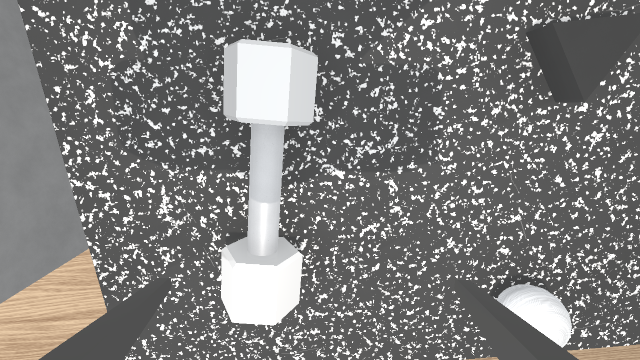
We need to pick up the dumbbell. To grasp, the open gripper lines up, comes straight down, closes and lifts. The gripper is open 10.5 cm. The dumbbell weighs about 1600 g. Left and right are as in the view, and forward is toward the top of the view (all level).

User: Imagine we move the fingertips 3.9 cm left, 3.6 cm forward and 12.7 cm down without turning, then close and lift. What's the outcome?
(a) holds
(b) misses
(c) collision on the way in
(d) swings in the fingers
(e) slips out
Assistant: d

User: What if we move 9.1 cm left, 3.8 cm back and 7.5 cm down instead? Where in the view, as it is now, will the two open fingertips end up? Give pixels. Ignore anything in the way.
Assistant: (86, 271) and (254, 272)

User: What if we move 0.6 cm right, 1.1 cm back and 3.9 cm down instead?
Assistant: (221, 257) and (430, 259)

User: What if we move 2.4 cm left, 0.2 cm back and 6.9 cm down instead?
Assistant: (185, 219) and (363, 221)
